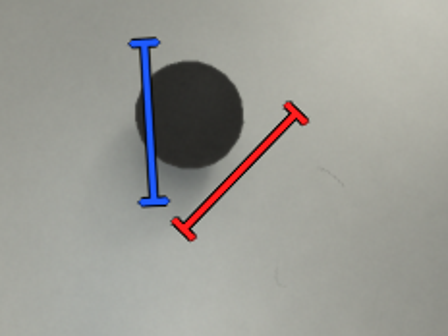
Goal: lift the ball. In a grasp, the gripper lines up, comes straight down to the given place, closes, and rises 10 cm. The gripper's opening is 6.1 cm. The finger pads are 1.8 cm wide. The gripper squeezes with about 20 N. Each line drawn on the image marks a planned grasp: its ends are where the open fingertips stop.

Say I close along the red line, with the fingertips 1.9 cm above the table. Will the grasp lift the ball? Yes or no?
No
